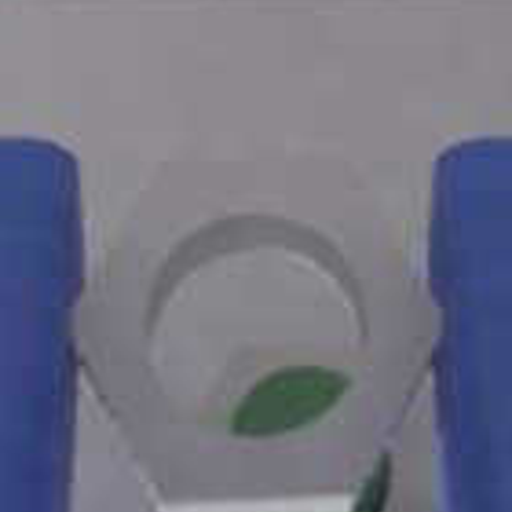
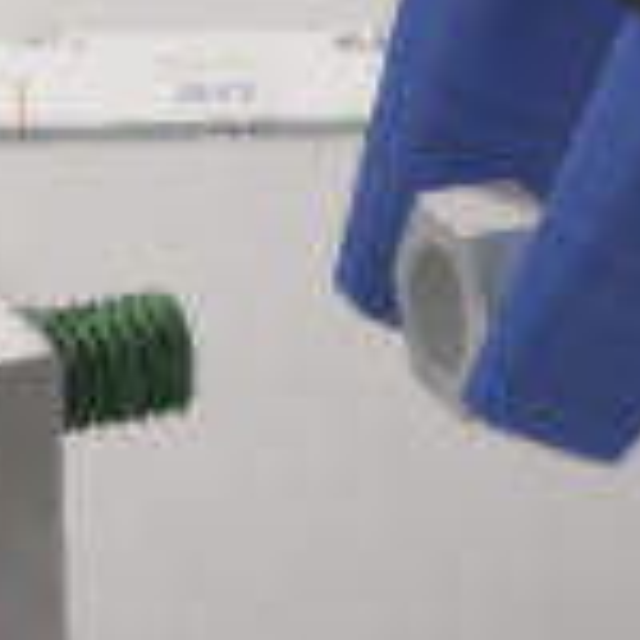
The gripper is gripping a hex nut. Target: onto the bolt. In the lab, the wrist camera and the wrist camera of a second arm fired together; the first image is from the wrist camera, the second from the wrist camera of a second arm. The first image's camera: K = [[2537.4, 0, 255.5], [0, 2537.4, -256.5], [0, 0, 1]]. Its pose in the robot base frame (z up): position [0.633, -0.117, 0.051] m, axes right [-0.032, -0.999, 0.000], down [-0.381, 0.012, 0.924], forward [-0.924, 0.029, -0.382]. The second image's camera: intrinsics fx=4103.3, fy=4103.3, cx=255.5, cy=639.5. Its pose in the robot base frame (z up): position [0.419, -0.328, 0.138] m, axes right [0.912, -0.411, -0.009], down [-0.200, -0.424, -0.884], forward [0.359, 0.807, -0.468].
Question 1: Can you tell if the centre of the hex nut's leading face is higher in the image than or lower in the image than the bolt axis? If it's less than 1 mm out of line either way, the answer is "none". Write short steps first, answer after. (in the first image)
Leading end at (256, 354), bolt at (304, 447)
Gap along the axis ≈ 19.0 mm
Pushed straight on, it lands at (268, 417)
Its miss has a component of 29.8 px toward the top of the picture
Scale that way ≈ 21.51 px/mm
Offset = 29.8 / 21.51 = 1.4 mm
So: higher
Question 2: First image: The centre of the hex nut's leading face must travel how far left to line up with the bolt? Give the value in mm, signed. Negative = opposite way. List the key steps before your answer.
Leading end at (256, 354), bolt at (304, 447)
Gap along the axis ≈ 19.0 mm
Pushed straight on, it lands at (268, 417)
Its miss has a component of 35.3 px left
Scale that way ≈ 20.92 px/mm
Offset = 35.3 / 20.92 = 1.7 mm
So: -1.7
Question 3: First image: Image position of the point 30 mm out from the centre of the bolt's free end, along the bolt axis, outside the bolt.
(292, 345)
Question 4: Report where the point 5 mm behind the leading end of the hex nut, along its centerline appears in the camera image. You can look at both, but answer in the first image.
(256, 331)
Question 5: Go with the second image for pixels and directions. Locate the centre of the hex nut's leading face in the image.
(437, 308)
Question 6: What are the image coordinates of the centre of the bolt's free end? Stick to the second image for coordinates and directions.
(173, 350)
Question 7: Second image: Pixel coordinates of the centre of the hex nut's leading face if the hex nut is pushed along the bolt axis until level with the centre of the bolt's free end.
(162, 361)
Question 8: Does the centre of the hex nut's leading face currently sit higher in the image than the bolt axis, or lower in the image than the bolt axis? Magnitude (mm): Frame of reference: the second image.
lower, 0.5 mm
